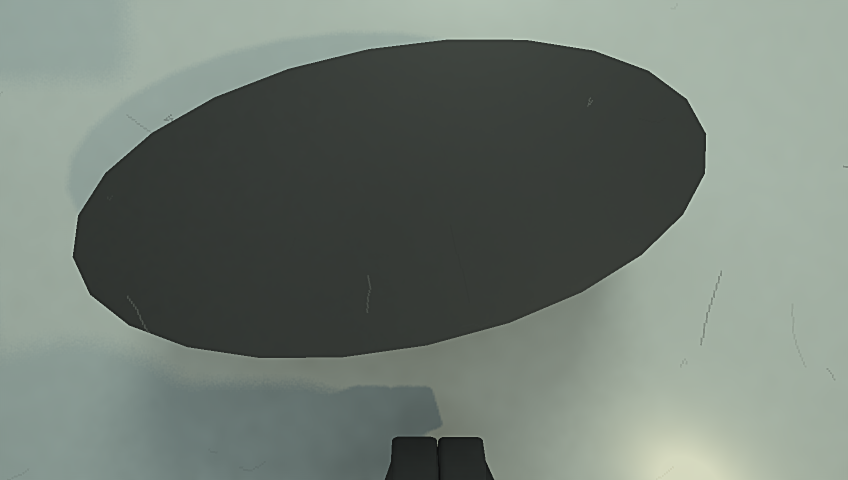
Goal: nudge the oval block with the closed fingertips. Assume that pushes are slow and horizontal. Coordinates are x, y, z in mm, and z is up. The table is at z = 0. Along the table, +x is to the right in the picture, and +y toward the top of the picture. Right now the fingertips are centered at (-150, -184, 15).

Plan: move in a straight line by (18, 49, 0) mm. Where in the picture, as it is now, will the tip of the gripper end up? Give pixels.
(508, 242)

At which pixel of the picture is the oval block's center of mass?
(399, 209)

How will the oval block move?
It slides, and turns counterclockwise by about 20° (seen from above).
